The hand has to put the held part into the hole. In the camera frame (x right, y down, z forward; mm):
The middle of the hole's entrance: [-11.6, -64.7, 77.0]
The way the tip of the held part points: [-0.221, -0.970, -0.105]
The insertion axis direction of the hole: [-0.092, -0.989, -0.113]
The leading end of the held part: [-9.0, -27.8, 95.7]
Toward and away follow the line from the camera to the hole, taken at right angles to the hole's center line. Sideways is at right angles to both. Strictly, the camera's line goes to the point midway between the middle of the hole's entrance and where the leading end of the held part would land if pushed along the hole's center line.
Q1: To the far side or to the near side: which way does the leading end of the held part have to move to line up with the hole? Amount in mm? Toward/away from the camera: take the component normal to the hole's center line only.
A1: 14 mm to the near side
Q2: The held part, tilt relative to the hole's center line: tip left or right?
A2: left
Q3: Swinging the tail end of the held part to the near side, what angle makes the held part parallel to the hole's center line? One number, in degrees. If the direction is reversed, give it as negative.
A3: -1
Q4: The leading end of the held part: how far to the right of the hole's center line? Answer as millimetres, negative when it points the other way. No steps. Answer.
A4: 0
